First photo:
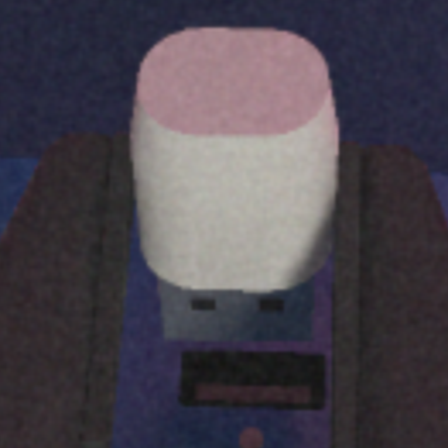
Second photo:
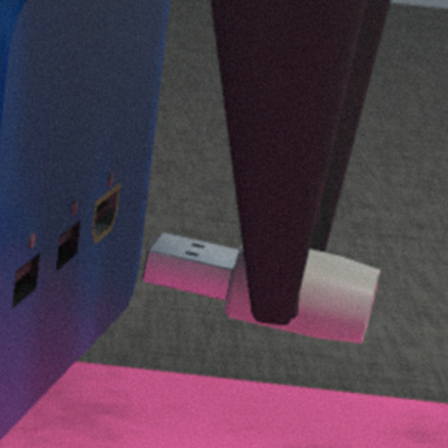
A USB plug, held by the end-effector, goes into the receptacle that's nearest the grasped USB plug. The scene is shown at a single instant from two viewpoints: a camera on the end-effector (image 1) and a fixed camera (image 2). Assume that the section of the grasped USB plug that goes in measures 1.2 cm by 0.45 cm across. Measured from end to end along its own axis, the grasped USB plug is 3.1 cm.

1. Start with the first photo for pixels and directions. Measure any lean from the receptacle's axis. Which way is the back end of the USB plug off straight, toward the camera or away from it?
Away from the camera, by 5°.

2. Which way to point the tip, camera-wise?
Away from the camera.
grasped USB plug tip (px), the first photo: (239,317)

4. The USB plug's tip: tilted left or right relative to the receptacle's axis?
right

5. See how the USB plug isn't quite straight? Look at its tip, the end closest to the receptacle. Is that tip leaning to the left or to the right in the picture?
Right
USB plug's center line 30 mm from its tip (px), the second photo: (364,304)
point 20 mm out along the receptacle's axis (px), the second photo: (209,267)

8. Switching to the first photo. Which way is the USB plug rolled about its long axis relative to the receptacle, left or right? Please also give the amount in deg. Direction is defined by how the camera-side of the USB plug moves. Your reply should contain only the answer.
0°
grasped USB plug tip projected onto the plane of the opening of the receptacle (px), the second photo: (71,243)
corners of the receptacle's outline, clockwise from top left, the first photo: (182,348), (327,353), (326,410), (177,406)
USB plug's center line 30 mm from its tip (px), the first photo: (233,88)
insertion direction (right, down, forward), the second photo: [-0.96, -0.16, 0.22]
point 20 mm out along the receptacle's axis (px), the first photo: (260,269)
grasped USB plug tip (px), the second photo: (151,256)
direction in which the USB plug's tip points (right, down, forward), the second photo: [-0.96, -0.23, 0.16]
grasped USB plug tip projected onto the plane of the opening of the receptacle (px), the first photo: (236,378)
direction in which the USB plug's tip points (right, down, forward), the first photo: [-0.05, 0.73, 0.68]
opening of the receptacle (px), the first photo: (253,379)
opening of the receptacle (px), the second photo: (68,245)
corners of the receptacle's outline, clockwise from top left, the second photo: (59,236), (81,218), (77,253), (55,272)

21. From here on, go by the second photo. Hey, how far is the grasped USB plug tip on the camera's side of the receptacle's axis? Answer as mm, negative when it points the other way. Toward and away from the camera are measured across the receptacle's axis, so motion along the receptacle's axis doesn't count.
-1.4

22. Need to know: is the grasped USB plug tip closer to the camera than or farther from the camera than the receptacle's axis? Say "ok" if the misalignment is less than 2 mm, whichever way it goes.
ok
